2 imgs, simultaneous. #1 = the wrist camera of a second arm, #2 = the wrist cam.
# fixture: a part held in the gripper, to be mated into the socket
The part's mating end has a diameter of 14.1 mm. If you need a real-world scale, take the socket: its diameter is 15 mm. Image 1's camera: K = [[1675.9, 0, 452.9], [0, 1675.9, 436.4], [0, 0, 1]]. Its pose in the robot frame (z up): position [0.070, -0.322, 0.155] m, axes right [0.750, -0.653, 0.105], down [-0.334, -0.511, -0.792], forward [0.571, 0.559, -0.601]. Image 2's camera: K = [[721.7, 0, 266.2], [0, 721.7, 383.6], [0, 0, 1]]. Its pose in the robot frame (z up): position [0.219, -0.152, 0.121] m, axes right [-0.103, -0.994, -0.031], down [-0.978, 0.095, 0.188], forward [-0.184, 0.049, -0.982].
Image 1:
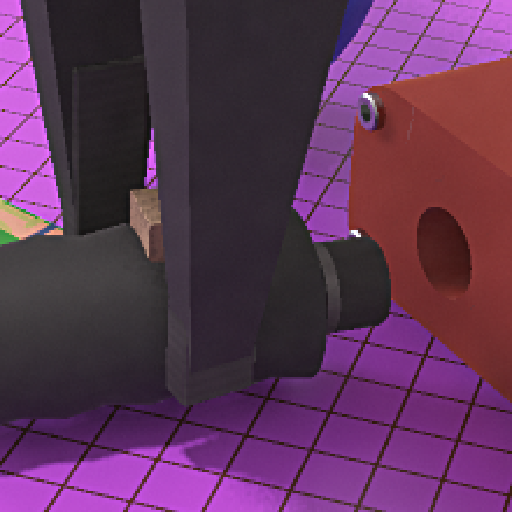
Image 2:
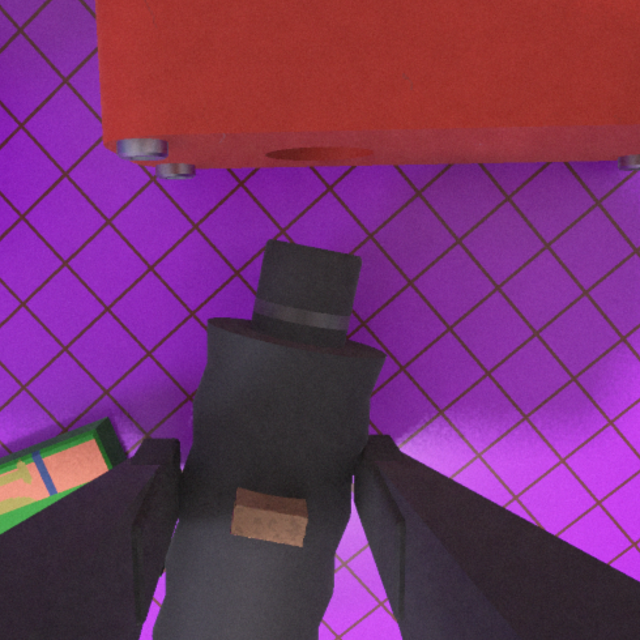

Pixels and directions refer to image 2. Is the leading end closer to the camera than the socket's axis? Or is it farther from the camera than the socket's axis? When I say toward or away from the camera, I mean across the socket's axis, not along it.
Farther

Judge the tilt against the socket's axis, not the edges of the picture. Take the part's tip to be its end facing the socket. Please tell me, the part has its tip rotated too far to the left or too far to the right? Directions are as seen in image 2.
Too far to the right.

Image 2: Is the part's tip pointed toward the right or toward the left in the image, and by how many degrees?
Toward the right, 12°

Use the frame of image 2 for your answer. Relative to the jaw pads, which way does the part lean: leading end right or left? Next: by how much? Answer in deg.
Right, 12°
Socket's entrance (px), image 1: [443, 253]
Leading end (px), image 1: [374, 280]
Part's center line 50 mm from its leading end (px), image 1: [54, 326]
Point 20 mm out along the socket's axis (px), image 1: [337, 283]
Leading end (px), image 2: [314, 247]
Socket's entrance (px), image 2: [319, 154]
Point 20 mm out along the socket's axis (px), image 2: [319, 299]
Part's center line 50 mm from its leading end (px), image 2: [250, 566]
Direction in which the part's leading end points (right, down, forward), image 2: [0.19, -0.96, -0.19]
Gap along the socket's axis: 13 mm
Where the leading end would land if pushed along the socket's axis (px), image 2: [314, 155]
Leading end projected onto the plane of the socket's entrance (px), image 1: [440, 261]

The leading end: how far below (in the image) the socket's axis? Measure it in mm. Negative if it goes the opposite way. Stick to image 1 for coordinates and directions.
+1

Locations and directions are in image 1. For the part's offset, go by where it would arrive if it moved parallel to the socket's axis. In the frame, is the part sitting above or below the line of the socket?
Below
